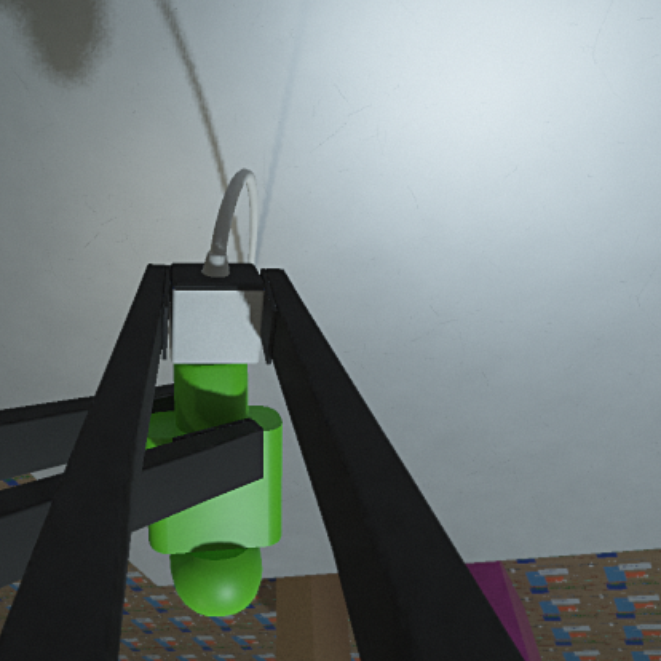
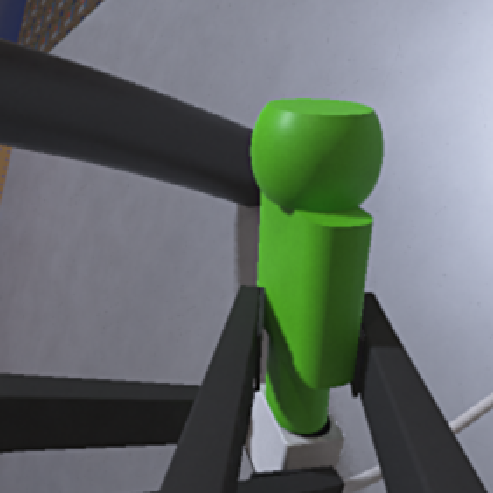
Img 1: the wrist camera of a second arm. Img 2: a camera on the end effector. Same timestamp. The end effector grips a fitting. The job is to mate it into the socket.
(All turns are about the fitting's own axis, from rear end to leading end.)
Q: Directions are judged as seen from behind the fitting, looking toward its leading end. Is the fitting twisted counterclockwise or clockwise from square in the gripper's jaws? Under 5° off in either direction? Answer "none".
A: counterclockwise
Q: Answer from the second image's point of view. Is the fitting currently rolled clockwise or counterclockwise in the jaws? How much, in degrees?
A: counterclockwise, 18°
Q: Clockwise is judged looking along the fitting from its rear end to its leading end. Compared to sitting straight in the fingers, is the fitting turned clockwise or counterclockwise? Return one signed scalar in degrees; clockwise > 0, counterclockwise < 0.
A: -18
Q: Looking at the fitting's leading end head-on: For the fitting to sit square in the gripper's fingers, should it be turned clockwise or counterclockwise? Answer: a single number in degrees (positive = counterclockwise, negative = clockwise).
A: 18
